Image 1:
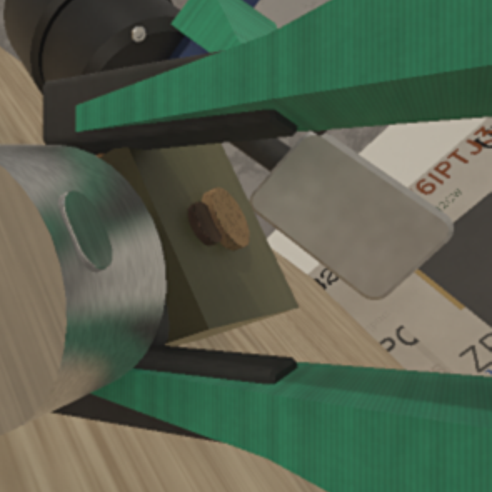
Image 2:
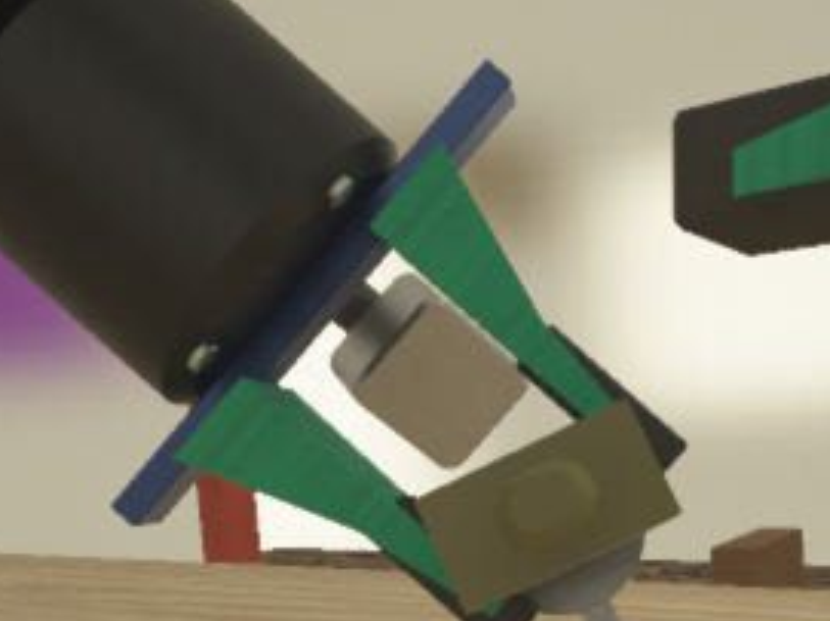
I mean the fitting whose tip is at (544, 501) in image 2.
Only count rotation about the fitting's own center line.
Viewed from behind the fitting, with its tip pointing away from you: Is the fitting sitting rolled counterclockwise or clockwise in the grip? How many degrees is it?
22.7° counterclockwise

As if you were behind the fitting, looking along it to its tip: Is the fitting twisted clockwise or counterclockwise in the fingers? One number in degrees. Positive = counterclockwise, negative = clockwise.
+22.7

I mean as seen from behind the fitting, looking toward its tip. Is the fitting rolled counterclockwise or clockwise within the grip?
Counterclockwise

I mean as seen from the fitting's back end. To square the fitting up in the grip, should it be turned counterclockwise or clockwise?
Clockwise
